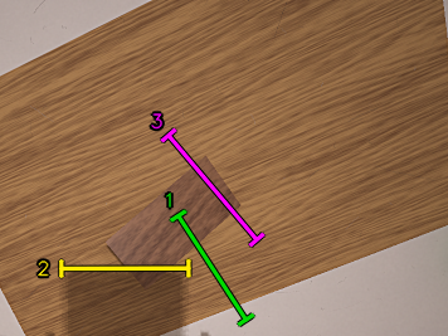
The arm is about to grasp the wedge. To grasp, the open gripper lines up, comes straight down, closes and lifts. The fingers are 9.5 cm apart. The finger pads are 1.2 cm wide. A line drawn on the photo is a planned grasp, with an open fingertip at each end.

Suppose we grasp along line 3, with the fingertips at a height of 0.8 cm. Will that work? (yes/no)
no
